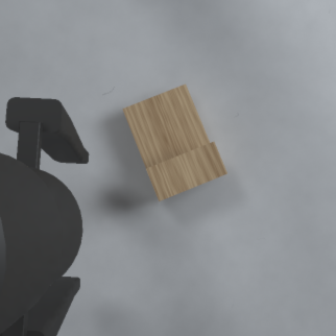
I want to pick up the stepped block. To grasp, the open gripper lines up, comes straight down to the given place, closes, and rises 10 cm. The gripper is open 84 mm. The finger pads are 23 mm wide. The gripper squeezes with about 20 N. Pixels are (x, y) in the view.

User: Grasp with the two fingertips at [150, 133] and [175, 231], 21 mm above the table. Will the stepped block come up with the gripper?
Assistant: Yes.
